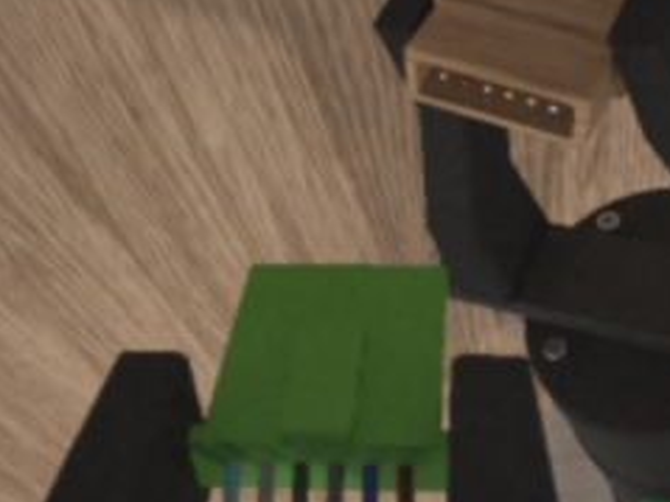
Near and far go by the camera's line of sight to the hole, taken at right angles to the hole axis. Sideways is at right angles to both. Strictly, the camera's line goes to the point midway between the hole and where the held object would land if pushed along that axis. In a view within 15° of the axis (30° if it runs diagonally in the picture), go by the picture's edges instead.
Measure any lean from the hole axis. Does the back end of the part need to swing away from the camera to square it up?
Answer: Yes

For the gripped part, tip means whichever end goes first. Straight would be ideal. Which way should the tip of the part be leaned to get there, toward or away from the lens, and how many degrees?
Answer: Toward the lens, 27°

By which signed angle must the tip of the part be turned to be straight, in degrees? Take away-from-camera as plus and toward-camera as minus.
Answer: -27°

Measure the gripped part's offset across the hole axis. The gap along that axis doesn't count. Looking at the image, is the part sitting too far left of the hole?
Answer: Yes

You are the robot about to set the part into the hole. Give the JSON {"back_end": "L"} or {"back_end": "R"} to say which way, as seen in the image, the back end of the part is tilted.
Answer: {"back_end": "R"}
